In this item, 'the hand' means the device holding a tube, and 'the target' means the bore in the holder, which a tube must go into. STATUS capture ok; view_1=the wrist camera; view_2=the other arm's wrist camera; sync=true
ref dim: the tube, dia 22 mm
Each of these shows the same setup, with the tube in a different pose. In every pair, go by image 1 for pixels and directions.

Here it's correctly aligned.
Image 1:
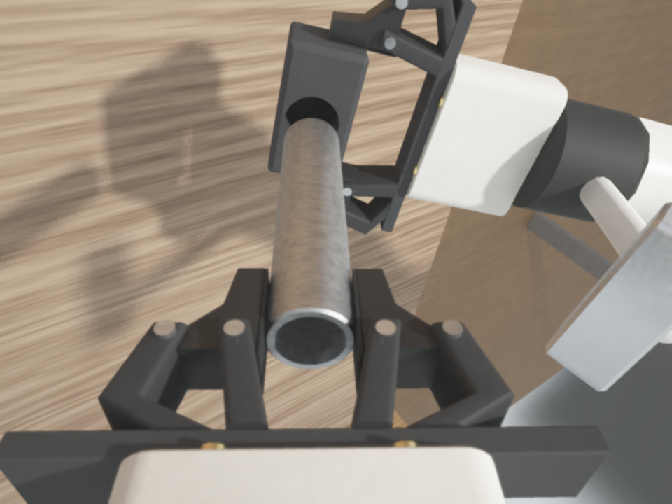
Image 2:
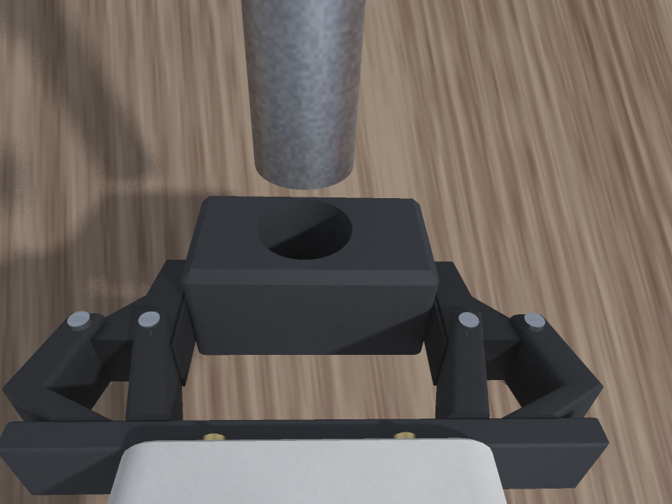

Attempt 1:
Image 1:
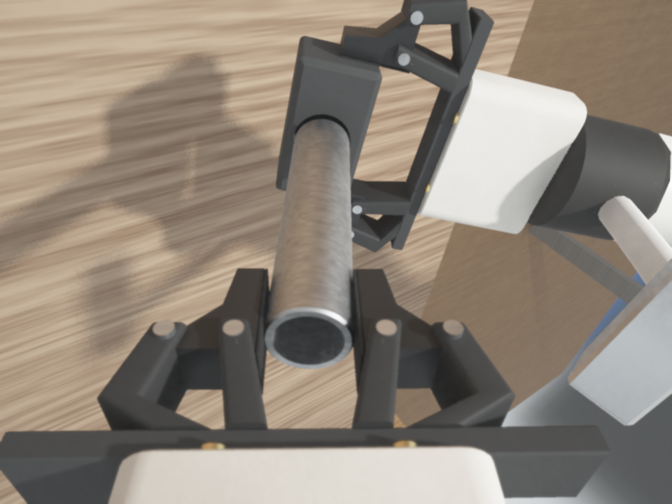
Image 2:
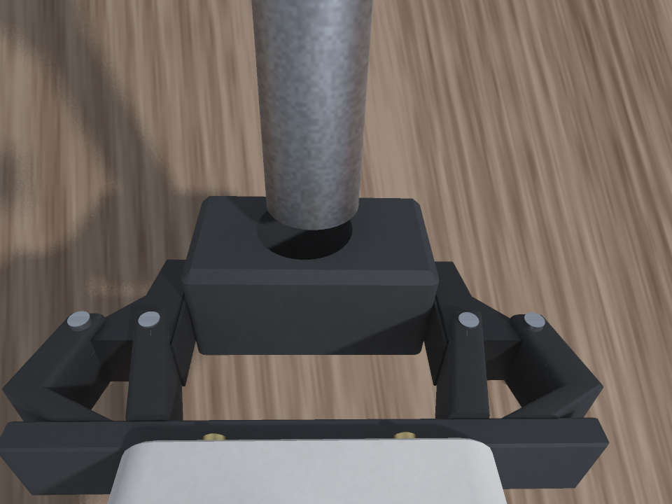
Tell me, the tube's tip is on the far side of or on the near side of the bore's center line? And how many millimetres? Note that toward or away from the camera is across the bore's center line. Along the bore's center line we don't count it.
Near side, 2.0 mm

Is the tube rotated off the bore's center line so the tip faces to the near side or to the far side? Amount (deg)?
0°

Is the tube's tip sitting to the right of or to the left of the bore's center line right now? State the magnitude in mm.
Left, 0.1 mm
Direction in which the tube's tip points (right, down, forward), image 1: [0.01, -0.64, 0.77]

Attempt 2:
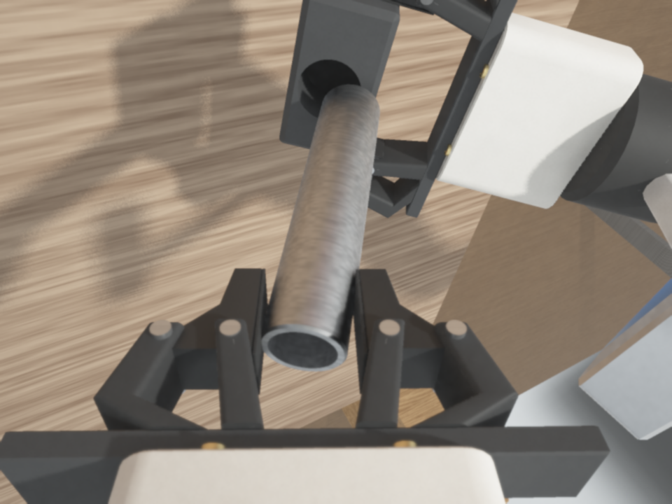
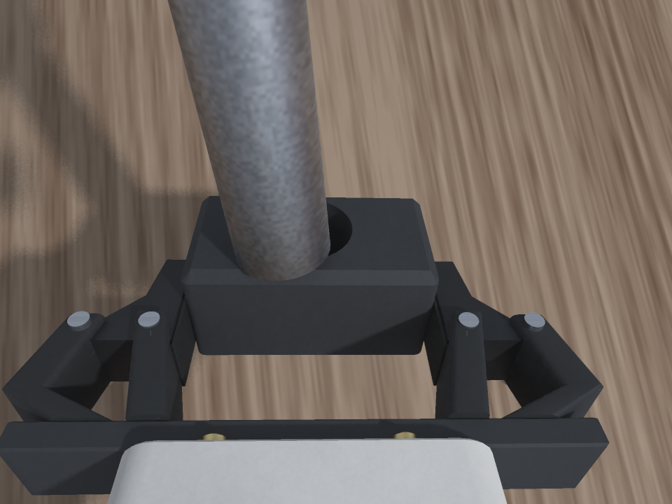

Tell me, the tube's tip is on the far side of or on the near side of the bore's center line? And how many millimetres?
Far side, 5.8 mm

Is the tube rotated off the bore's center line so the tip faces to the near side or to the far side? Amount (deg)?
Near side, 6°

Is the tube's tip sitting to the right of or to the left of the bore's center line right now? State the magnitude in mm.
Right, 8.9 mm
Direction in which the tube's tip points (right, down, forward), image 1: [0.14, -0.76, 0.63]

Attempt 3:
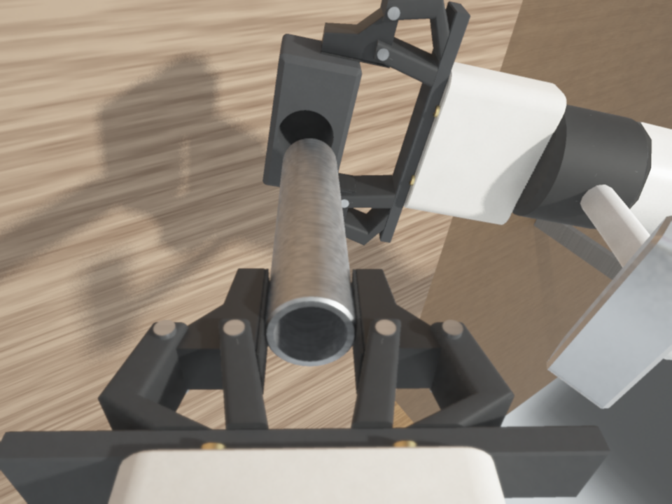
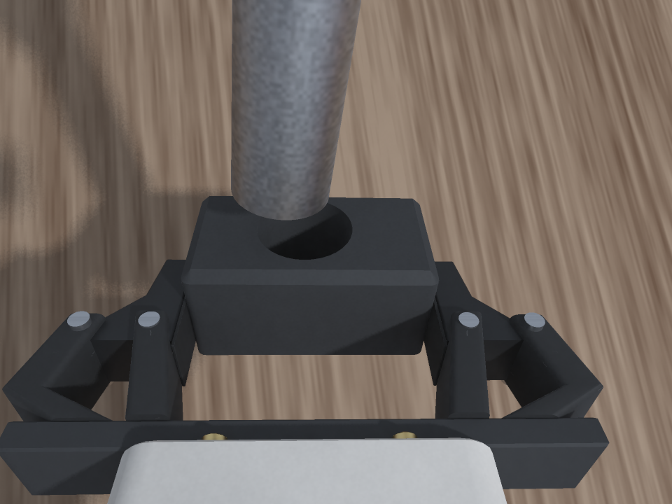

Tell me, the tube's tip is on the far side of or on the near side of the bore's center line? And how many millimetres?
Far side, 5.7 mm

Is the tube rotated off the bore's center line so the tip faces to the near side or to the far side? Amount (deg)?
Far side, 6°

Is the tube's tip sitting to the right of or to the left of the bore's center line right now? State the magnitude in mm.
Right, 1.9 mm
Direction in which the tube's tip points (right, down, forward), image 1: [-0.04, -0.56, 0.83]
